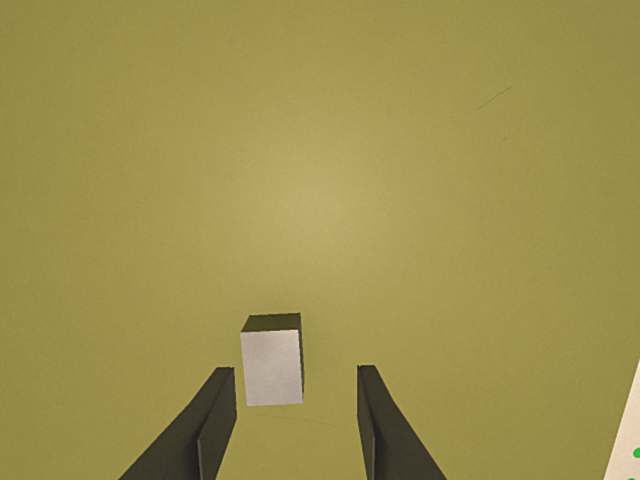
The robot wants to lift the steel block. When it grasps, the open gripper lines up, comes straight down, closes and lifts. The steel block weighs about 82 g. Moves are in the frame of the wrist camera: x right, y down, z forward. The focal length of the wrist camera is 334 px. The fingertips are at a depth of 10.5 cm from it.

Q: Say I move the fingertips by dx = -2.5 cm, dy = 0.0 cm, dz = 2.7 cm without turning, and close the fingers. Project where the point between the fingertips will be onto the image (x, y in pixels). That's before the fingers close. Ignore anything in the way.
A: (239, 360)

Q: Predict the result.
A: A finger hits the steel block on the way in.

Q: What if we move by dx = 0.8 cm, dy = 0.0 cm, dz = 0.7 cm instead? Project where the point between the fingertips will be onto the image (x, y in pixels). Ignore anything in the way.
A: (321, 382)
